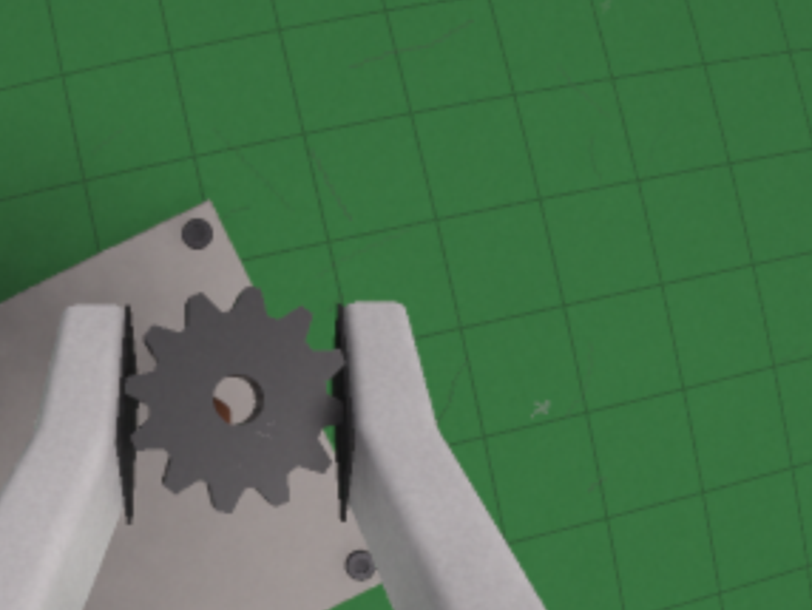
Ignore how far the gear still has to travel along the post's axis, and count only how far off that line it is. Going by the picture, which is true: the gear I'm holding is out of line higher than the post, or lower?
higher
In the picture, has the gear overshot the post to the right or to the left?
It has overshot to the right.
